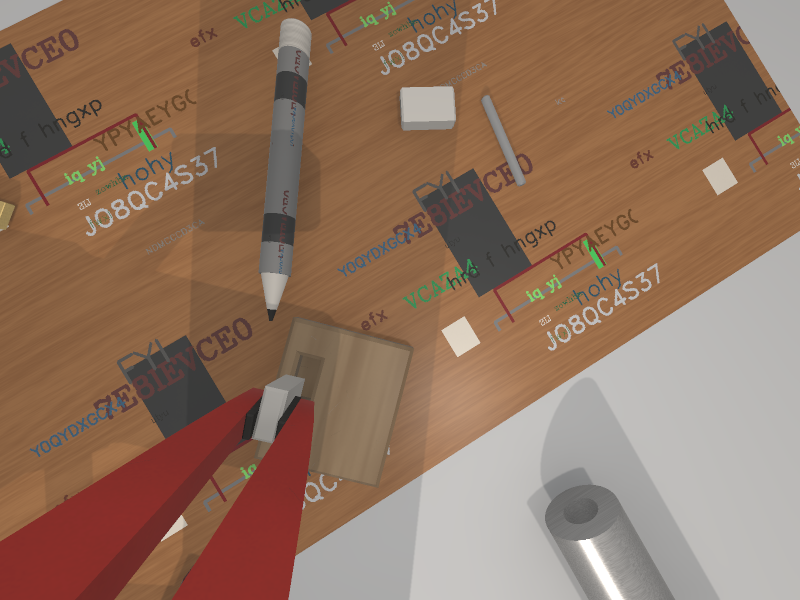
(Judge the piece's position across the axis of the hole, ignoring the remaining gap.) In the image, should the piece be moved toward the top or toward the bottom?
Top
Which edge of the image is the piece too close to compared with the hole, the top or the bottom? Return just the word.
bottom
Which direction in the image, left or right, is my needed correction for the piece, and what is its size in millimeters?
Right, 1.0 mm
